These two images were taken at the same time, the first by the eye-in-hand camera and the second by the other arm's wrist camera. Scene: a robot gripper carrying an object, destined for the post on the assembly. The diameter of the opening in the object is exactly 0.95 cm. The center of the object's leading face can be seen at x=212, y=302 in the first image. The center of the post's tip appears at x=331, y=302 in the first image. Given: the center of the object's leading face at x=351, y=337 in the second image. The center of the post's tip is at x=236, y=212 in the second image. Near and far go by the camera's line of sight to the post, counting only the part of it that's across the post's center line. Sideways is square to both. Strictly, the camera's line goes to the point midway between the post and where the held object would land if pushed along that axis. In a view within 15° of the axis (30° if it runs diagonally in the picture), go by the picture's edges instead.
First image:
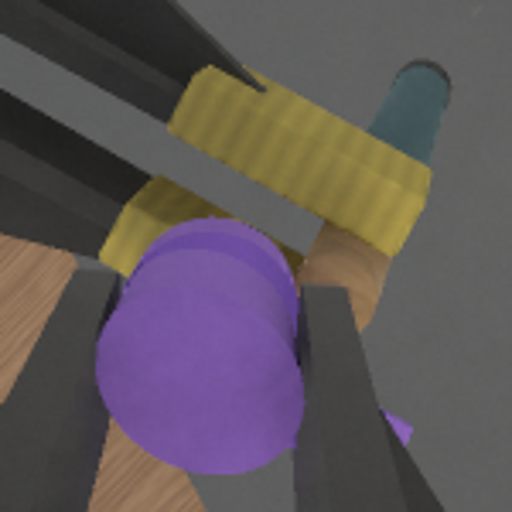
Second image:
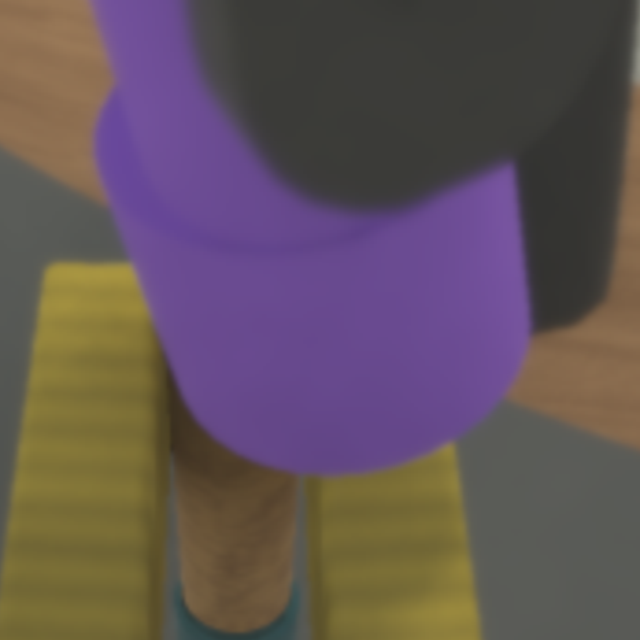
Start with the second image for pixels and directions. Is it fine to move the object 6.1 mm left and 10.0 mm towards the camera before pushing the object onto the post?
No. That move goes the wrong way. Swing the object's back end 11.5° right and 3.8° towards the camera, pivoting on its leading end. Move the object 6.1 mm left and 10.0 mm away from the camera. Then push it straight on.
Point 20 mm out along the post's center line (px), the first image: x=305, y=362
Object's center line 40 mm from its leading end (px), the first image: x=201, y=371
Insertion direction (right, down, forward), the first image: [0.17, -0.05, 0.98]
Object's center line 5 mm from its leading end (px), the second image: x=336, y=272
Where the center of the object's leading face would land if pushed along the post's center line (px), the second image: x=349, y=361
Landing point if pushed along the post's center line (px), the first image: x=216, y=296

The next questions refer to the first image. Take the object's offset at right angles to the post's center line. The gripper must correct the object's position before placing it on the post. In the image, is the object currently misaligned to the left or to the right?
To the left

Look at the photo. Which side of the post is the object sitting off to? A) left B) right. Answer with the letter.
A

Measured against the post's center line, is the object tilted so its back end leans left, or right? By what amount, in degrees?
Right, 4.3°

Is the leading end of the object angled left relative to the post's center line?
Yes
